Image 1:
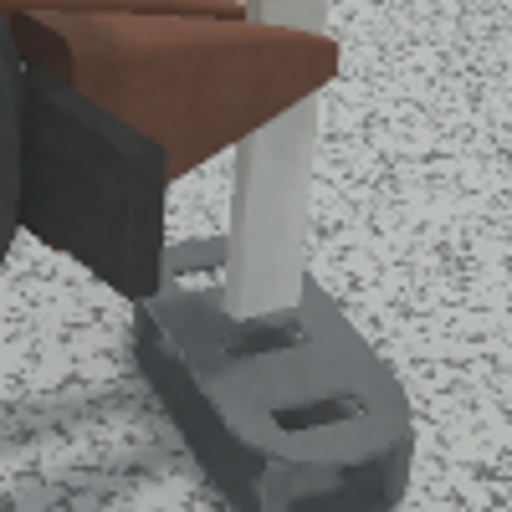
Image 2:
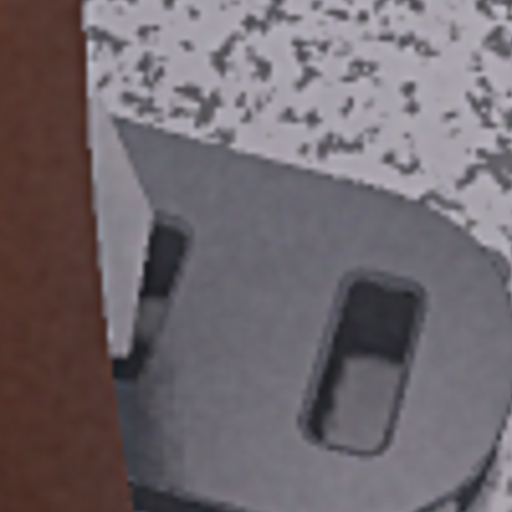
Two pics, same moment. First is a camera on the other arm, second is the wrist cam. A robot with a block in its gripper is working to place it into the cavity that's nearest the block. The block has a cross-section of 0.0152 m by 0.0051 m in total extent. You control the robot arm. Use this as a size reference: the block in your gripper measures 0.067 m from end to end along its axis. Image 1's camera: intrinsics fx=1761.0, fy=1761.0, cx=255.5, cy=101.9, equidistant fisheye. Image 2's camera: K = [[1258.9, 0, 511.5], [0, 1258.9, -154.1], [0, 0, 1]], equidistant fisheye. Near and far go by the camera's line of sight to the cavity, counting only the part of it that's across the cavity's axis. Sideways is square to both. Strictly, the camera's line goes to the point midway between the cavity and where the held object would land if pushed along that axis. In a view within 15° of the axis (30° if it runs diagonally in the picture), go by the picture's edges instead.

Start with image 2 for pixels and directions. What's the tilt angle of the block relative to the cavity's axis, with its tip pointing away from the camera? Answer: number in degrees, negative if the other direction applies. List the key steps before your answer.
Tip at [115, 282]
10 mm back along its center line: [86, 229]
If it were straight, that would be at [96, 236]
The difference has a component of 10.6 px farther from the camera
At about 10.54 px/mm, that's 10.6 / 10.54 = 1.0 mm
Its rear end leans asin(1.0 / 10) = 6° that way, so its tip points closer to the camera
Answer: -6

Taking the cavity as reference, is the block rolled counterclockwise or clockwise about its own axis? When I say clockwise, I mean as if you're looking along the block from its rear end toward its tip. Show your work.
Across its tip, its midline runs from [96, 281] to [135, 283]
Matched to the cavity, that would run from [97, 277] to [134, 287]
So it's rolled about 11° counterclockwise
Answer: Counterclockwise

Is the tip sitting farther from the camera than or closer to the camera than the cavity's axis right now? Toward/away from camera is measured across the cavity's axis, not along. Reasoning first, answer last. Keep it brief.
Image 2: tip at [115, 282], cavity at [128, 293]
Image 1: tip at [261, 309], cavity at [265, 337]
Let g be the gap along the axis, d the offset away from image 2's camera, and s the offset to the right in image 2
s ≈ -0.7 mm
In image 2 it looks 1.4 mm out along the axis: 0.41 g + 0.91 d + 0.01 s = 1.4
In image 1 it looks 5.3 mm out along the axis: 0.81 g + 0.55 d - 0.2 s = 5.3
Solving: g = 7.7 mm, d = -1.9 mm
Answer: Closer
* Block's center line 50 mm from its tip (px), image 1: [282, 63]
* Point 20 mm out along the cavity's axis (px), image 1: [275, 251]
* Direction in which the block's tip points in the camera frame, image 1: [-0.07, 0.93, 0.36]
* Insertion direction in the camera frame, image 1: [-0.09, 0.88, 0.47]
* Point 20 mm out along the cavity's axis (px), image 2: [91, 202]
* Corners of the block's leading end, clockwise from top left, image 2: [109, 216], [147, 218], [124, 352], [83, 349]
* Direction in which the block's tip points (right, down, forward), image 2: [0.00, 0.72, 0.69]
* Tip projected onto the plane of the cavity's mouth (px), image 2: [129, 313]
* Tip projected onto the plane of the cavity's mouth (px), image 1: [258, 341]

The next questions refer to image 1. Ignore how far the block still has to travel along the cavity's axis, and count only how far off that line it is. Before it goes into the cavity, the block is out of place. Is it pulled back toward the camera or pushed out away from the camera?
Pulled back

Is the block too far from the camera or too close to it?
Too close to the camera, by 1.6 mm.
